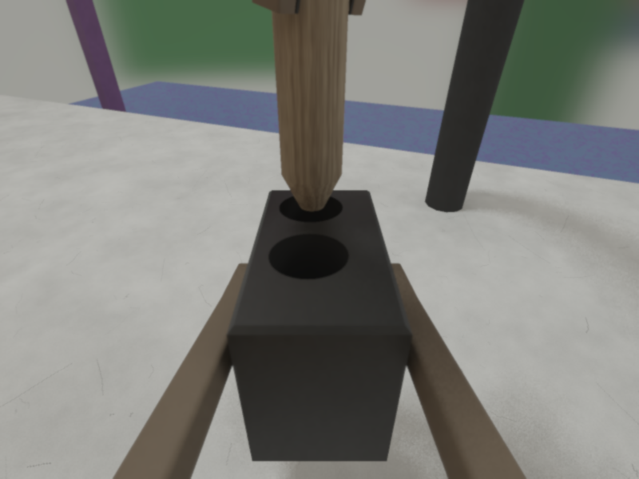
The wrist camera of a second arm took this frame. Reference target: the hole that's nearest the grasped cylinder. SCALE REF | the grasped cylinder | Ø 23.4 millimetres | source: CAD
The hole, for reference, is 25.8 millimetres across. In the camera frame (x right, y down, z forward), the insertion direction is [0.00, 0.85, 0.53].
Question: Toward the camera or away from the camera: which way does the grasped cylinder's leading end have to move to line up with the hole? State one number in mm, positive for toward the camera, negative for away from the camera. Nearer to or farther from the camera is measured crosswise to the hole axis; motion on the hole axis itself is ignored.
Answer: 1

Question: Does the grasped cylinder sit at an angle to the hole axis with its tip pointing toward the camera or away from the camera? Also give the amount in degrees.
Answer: 0.1° toward

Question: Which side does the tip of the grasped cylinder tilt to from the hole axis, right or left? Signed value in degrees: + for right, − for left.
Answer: -0.1

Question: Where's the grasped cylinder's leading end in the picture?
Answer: (312, 205)

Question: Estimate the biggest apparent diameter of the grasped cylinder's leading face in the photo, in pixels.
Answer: 24

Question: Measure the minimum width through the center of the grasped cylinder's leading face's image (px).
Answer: 11

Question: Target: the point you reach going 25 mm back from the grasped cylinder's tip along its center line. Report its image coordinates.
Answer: (311, 144)

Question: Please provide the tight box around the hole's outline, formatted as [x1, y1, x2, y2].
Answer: [278, 193, 342, 222]

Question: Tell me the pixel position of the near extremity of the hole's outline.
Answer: (311, 222)

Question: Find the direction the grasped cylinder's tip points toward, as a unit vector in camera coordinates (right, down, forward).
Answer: [0.00, 0.85, 0.53]

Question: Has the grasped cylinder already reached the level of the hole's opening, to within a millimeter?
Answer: yes

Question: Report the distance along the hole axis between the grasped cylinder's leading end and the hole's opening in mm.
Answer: 0 mm

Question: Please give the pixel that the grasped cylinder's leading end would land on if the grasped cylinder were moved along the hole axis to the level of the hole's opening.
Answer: (312, 205)
